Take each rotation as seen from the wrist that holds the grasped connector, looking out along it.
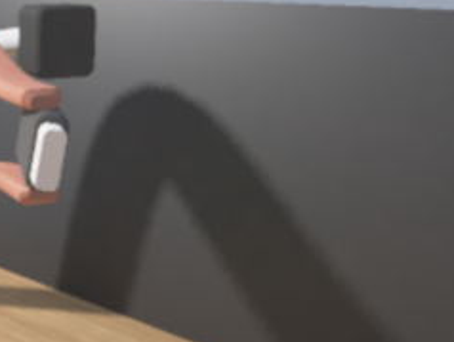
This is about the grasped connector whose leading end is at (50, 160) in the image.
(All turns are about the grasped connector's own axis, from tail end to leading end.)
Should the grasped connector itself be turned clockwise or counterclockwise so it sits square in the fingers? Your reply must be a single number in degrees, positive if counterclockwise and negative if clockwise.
-9
